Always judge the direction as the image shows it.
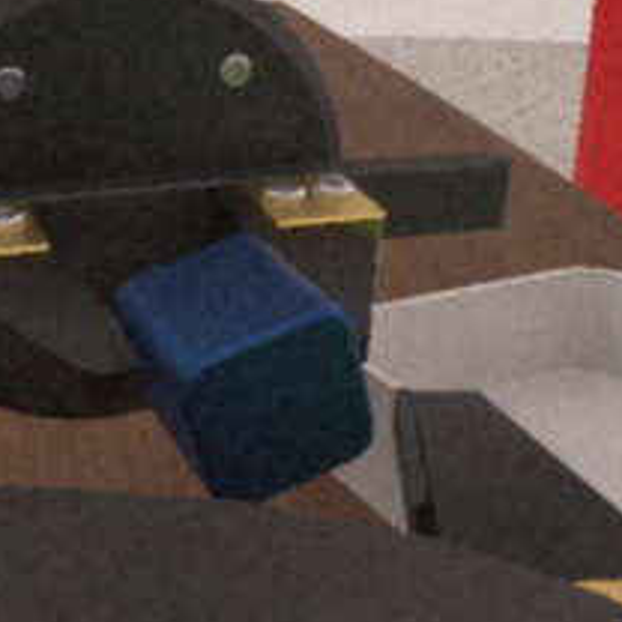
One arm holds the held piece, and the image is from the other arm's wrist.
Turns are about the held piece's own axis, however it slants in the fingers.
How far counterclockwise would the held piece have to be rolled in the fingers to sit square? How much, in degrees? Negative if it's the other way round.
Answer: -17.5
